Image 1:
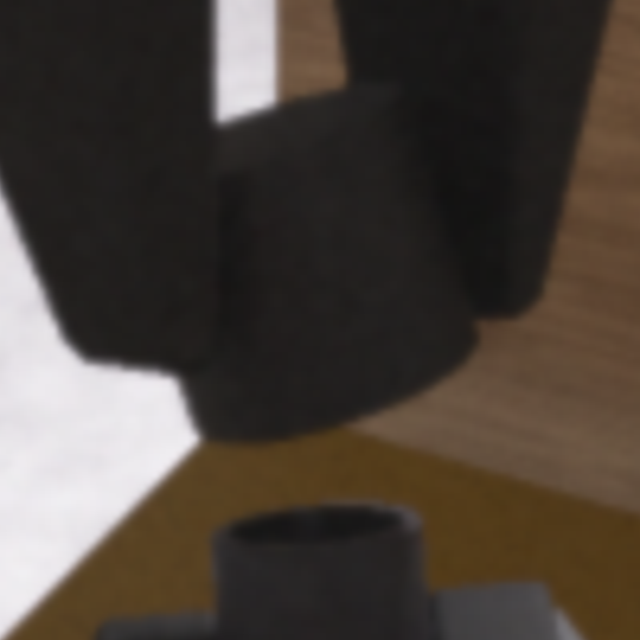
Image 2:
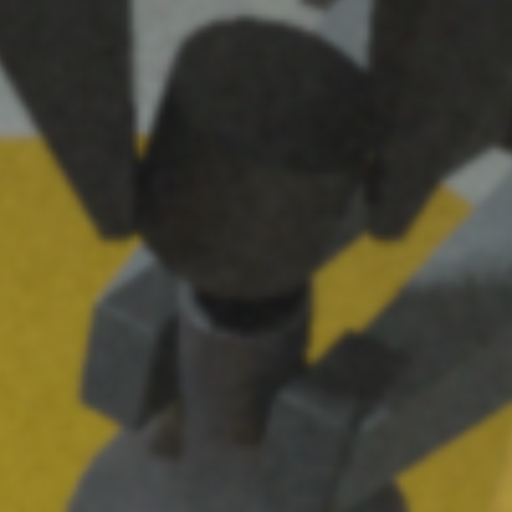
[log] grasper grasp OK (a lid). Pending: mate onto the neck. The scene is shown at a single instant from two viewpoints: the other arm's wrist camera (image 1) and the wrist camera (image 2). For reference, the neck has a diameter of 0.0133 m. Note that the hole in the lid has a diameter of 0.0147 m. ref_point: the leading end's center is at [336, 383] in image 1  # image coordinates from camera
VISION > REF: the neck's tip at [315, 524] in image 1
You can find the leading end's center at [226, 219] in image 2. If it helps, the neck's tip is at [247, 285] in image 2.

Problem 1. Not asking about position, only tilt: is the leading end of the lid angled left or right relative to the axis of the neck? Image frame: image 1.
Right
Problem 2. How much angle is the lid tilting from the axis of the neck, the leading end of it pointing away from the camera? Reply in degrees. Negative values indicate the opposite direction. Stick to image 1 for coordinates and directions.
7
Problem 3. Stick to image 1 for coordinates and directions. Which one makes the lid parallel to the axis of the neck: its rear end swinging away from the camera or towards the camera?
Away
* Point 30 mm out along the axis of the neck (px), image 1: [276, 43]
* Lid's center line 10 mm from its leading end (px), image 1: [287, 234]
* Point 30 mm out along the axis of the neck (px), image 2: [255, 43]
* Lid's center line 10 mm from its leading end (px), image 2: [257, 145]
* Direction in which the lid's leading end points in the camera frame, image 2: [-0.26, 0.64, 0.72]
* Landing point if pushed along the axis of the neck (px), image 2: [225, 281]
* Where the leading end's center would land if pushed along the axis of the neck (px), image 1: [347, 519]
